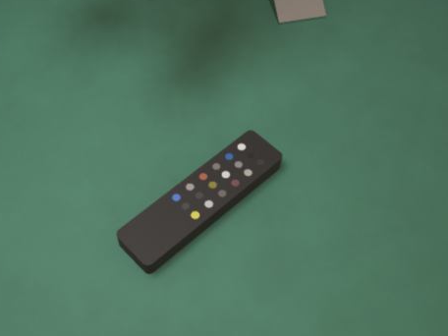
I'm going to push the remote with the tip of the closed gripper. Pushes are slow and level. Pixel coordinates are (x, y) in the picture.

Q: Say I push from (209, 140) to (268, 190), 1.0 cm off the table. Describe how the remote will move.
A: It slides, and turns clockwise by about 35° (seen from above).
